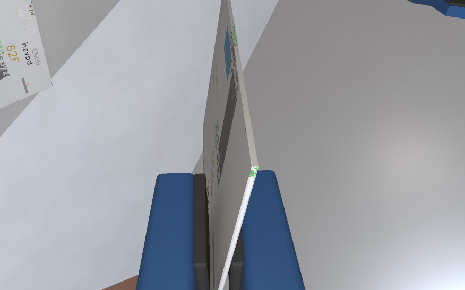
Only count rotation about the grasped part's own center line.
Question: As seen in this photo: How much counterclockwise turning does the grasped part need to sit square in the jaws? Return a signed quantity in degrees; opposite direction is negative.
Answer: +9.5
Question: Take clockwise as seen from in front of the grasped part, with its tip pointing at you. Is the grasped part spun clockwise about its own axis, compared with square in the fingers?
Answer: no
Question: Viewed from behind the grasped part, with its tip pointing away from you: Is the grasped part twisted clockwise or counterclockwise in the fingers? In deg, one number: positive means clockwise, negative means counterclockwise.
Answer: +9.5
